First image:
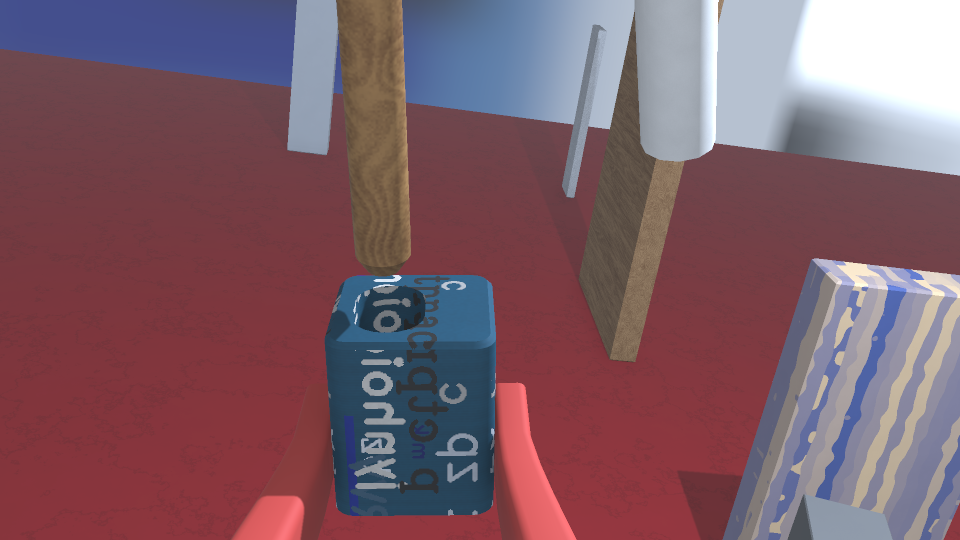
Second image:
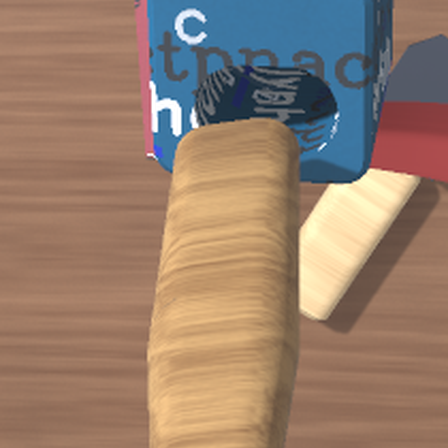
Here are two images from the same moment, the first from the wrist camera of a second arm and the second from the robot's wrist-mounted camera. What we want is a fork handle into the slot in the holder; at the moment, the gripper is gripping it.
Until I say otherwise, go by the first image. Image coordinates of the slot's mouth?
[389, 307]

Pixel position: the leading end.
[383, 262]

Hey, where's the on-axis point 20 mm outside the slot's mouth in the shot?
[386, 208]

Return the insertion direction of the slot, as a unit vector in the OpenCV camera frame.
[-0.01, 0.92, 0.40]

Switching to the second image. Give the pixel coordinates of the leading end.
[238, 143]

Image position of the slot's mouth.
[266, 112]

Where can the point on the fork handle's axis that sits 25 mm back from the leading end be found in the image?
[232, 229]

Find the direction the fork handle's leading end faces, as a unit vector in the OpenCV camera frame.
[0.00, -0.46, 0.89]

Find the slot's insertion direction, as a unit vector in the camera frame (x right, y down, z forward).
[0.12, -0.45, 0.88]

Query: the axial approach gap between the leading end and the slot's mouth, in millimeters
8.2 mm

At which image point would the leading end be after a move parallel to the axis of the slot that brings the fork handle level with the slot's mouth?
[247, 119]

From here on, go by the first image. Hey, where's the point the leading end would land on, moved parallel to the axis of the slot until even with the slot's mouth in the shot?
[384, 301]

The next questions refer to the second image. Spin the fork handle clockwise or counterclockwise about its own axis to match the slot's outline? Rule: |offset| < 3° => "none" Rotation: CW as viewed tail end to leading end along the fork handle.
Clockwise

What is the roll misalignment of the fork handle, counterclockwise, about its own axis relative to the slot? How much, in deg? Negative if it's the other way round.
9

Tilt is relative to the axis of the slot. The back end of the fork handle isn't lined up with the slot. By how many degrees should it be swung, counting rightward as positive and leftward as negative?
-7°

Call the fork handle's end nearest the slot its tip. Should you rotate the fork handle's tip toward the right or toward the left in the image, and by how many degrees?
Toward the right, 7°

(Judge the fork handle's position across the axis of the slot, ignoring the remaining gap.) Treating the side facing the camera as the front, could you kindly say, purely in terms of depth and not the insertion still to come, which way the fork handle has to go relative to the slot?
Toward the front

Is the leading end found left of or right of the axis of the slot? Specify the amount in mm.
Left, 2.1 mm

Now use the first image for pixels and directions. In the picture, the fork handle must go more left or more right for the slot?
More right

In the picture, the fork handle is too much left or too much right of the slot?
Too much left

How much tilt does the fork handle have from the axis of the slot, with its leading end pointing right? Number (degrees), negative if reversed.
1
